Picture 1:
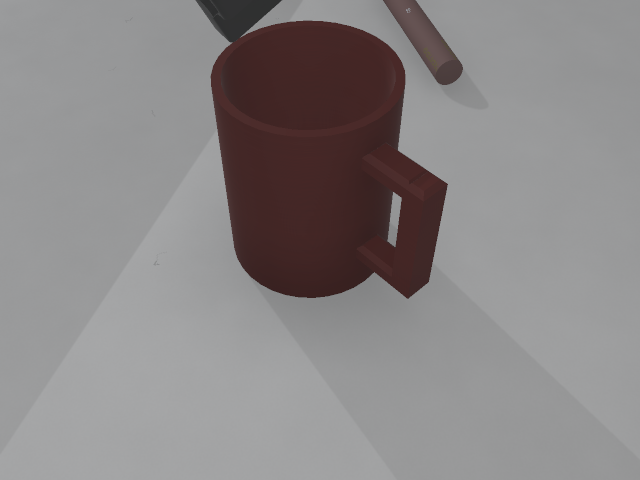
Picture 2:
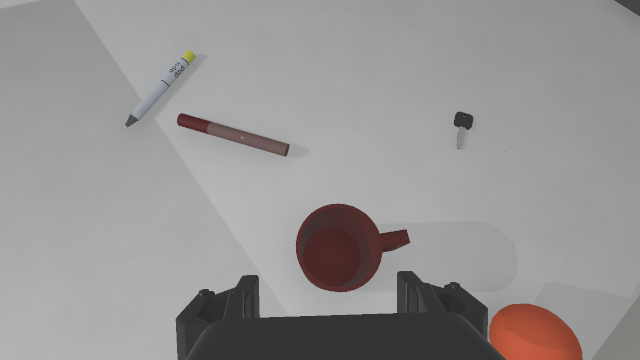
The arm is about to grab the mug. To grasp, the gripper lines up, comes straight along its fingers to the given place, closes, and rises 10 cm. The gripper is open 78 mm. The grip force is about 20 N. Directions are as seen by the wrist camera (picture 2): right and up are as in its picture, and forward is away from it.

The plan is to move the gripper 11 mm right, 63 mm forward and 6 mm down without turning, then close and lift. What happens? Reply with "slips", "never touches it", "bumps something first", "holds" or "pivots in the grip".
holds

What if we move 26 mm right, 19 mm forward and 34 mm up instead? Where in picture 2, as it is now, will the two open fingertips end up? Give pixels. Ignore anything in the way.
(307, 230) and (429, 227)

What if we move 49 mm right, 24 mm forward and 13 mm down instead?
(343, 300) and (461, 297)

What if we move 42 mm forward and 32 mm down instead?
(272, 316) and (380, 313)

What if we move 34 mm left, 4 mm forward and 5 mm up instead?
(202, 286) and (337, 282)

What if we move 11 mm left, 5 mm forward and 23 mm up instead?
(242, 254) and (376, 251)

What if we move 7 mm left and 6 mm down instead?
(246, 306) and (384, 302)

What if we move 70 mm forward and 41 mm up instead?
(278, 209) and (373, 208)

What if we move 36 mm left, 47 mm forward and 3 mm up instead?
(223, 266) and (330, 263)
